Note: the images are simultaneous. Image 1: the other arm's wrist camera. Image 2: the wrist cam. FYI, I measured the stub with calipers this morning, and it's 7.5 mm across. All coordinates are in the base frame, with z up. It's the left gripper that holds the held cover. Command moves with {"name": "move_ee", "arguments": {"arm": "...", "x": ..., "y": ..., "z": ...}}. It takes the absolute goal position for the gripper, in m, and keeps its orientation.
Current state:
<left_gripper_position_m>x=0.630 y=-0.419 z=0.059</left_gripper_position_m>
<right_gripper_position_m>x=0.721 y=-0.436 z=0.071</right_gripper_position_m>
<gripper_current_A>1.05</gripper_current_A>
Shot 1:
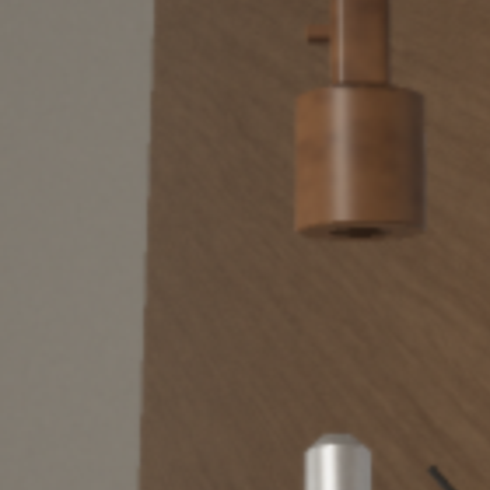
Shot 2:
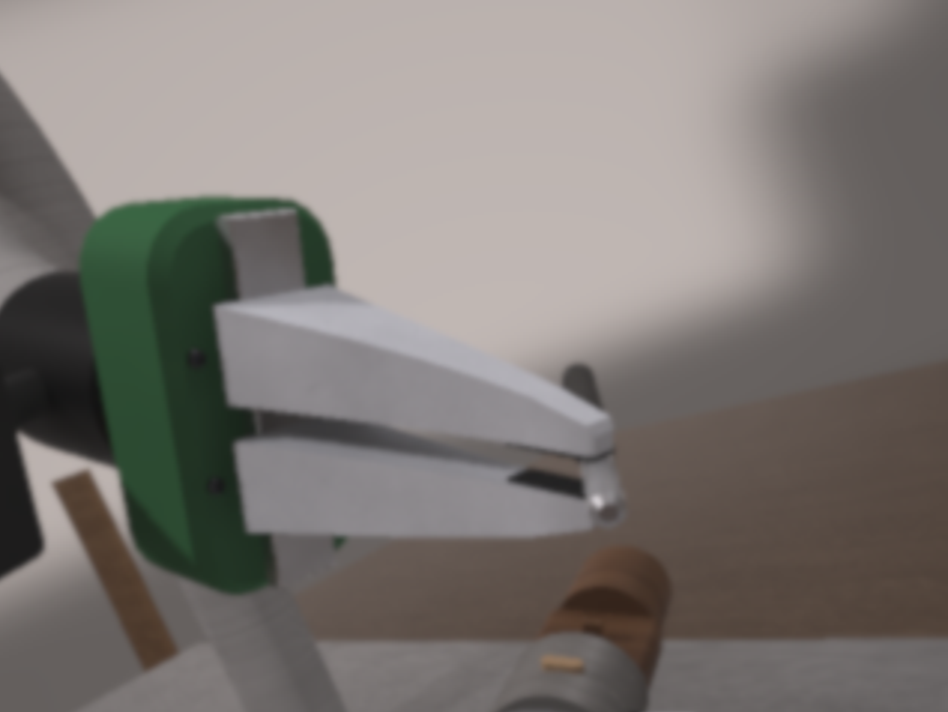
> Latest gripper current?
1.05 A
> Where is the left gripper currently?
x=0.630 y=-0.419 z=0.059
